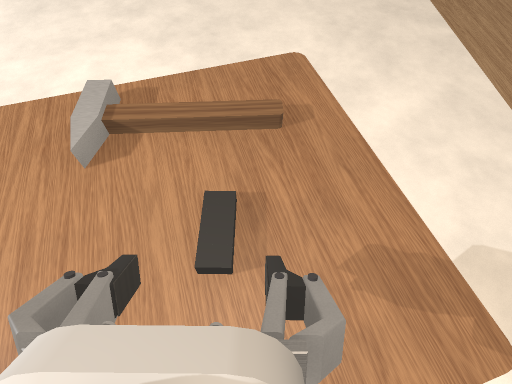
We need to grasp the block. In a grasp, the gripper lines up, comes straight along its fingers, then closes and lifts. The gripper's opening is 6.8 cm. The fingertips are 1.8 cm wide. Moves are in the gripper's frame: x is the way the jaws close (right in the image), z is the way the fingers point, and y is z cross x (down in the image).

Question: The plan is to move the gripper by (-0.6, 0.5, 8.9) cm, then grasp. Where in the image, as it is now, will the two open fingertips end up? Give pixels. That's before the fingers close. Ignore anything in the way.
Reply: (174, 217) and (255, 218)

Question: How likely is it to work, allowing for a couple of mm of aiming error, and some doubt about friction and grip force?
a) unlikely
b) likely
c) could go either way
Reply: b

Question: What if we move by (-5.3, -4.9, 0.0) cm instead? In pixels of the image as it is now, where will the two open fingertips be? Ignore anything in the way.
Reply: (21, 181) and (159, 182)

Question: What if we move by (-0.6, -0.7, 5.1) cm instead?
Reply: (158, 221) and (255, 222)

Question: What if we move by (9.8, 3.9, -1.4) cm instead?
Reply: (321, 349) and (449, 350)

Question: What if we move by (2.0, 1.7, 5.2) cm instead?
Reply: (197, 251) and (290, 252)

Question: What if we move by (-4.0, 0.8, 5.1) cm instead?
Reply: (113, 240) and (208, 241)

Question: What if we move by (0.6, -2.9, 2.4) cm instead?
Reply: (159, 204) and (274, 205)

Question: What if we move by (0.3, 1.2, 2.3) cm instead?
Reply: (161, 265) and (269, 266)

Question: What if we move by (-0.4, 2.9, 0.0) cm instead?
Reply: (138, 314) and (257, 315)
